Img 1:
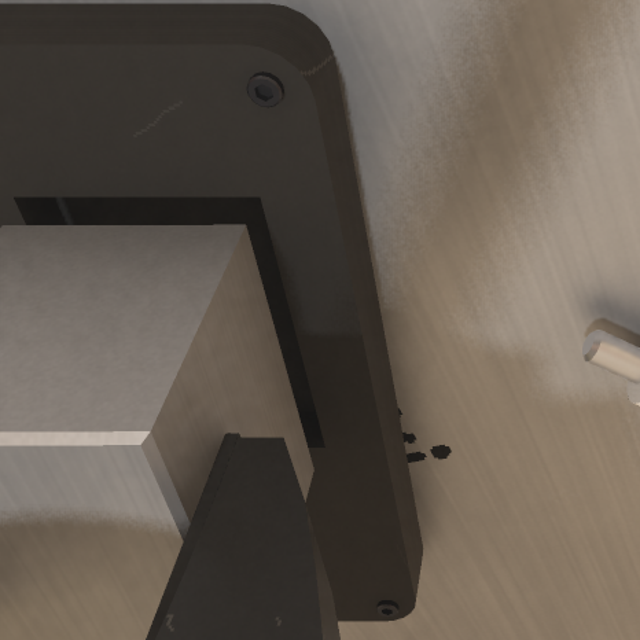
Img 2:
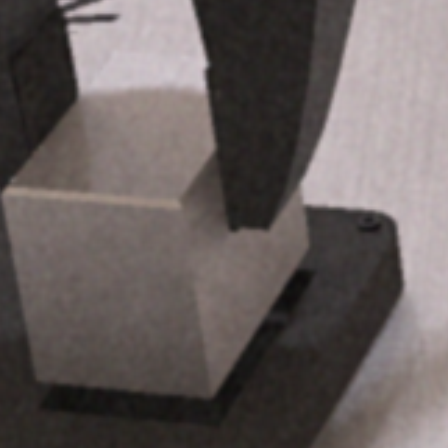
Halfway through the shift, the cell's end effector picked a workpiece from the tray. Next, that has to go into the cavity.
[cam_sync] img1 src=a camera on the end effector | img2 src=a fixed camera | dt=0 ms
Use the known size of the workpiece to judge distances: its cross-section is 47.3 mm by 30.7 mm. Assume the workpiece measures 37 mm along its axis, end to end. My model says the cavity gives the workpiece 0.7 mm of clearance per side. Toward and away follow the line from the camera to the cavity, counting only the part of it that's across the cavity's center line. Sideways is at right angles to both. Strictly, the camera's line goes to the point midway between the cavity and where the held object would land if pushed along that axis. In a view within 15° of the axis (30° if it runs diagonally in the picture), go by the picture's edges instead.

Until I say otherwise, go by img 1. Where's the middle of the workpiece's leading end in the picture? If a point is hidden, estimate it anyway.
(178, 356)
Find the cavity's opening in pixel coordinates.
(187, 336)
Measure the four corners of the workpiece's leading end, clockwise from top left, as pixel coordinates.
(16, 227), (242, 226), (308, 461), (126, 462)
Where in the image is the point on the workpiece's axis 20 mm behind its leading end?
(127, 464)
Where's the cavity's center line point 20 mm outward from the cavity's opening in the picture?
(138, 439)
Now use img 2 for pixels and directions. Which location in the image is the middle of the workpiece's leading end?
(177, 316)
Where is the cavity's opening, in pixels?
(180, 338)
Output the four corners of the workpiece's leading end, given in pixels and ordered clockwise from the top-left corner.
(147, 240), (303, 253), (209, 398), (45, 383)
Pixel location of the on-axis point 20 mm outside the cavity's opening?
(164, 235)
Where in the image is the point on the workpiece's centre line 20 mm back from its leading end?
(160, 213)
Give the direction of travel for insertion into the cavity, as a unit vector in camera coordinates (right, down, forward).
[0.06, 0.83, 0.55]
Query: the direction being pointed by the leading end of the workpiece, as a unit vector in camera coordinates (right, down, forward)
[0.06, 0.83, 0.55]
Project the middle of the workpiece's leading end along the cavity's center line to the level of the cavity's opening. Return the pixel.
(180, 338)
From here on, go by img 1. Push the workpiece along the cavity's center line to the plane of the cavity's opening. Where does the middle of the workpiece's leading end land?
(187, 337)
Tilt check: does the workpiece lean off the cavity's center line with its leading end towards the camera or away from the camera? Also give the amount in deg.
0°
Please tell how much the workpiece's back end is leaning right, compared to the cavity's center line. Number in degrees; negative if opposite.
0
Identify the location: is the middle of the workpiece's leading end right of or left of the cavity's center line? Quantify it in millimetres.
0 mm
